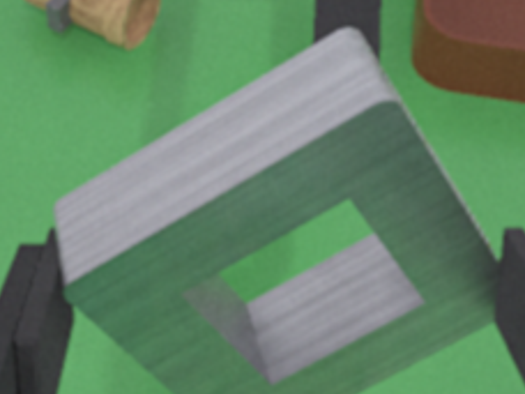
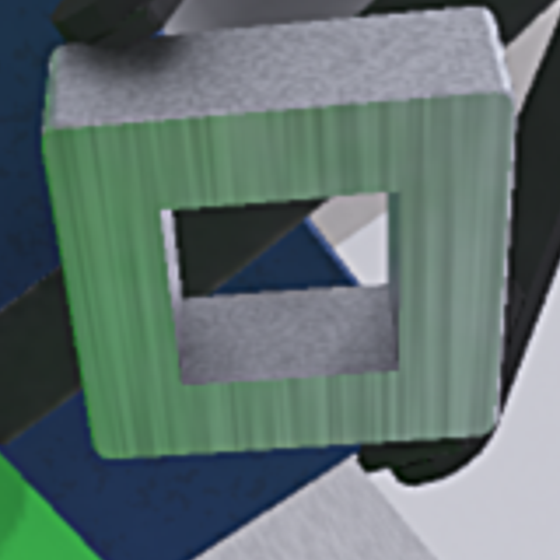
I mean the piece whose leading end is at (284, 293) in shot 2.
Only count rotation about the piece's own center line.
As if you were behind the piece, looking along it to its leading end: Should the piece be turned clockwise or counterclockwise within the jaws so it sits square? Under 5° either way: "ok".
clockwise
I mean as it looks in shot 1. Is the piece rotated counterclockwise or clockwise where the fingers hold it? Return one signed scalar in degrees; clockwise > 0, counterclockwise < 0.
-31
